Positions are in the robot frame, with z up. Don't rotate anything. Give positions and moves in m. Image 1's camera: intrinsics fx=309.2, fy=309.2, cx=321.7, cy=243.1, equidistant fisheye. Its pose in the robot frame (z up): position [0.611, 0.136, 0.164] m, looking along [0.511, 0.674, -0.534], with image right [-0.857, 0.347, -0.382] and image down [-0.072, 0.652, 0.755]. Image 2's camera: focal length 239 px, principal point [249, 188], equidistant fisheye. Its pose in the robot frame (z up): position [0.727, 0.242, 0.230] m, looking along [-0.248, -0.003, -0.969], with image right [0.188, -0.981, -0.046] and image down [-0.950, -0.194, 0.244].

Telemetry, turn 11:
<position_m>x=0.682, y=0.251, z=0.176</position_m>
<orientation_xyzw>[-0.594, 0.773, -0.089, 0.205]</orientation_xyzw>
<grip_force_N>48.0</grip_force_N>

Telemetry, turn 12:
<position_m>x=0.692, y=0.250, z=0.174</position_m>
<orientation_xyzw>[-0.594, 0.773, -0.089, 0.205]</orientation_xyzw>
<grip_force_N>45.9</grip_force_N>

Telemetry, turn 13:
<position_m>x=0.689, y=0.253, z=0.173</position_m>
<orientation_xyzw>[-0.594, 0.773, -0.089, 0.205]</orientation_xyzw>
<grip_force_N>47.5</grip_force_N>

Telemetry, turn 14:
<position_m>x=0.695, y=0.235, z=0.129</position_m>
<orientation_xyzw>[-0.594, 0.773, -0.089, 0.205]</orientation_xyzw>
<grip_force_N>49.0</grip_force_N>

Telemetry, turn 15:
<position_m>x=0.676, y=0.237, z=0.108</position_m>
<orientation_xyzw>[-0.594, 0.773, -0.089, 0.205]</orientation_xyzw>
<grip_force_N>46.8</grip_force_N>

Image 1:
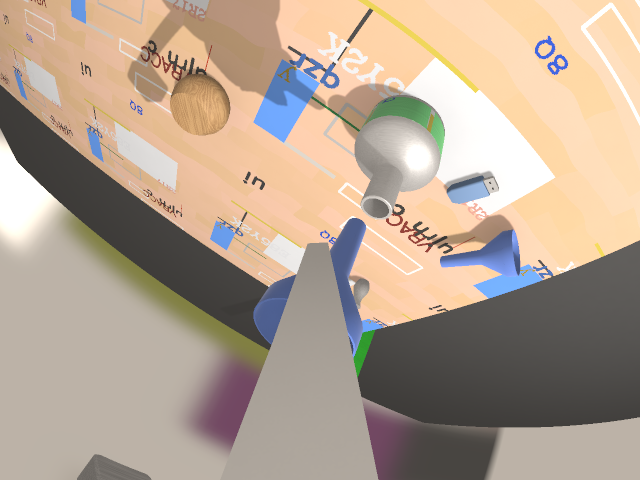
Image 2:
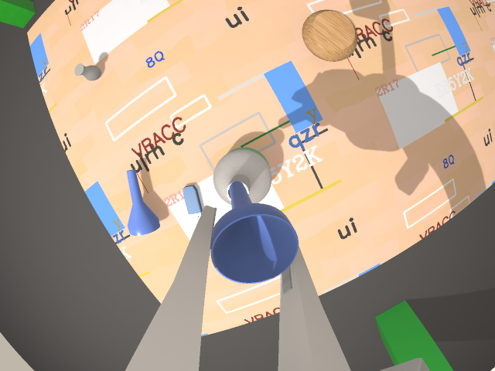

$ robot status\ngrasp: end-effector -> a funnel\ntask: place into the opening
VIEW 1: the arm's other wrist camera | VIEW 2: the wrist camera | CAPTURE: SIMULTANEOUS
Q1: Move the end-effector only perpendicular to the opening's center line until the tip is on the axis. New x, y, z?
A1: x=0.669, y=0.237, z=0.108
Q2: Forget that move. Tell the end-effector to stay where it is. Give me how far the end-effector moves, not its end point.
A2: x=0.000, y=0.000, z=0.000
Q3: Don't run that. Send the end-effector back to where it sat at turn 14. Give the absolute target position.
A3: x=0.695, y=0.235, z=0.129
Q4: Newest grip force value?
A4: 46.8 N
